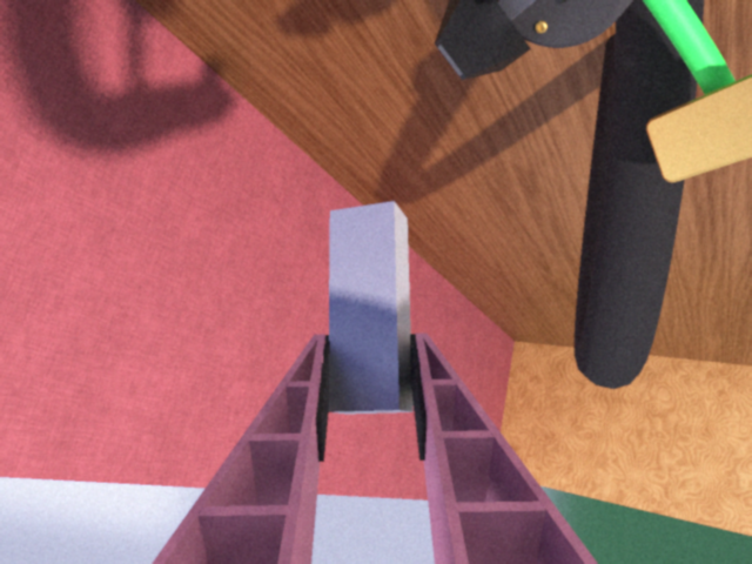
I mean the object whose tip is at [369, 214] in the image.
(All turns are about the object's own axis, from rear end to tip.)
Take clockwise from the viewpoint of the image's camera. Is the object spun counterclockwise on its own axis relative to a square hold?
Yes
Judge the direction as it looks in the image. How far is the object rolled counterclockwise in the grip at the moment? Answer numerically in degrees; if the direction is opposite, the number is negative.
19
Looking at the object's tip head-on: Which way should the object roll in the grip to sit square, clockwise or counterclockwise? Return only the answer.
Counterclockwise
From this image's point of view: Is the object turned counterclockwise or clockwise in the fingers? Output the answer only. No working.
Counterclockwise
